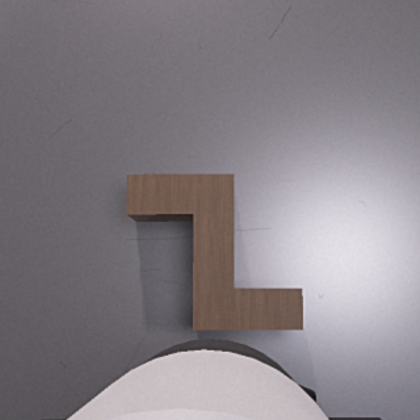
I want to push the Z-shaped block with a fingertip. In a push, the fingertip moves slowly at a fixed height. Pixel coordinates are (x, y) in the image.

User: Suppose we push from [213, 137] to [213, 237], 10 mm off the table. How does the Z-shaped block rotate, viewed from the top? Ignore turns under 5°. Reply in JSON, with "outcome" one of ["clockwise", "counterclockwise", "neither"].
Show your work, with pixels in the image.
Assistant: In the image, it goes mostly down.
The center of mass is at [214, 252].
The push's line passes through the center of mass.
Pushing down, through the center of mass, slides it with almost no turn.
Answer: {"outcome": "neither"}
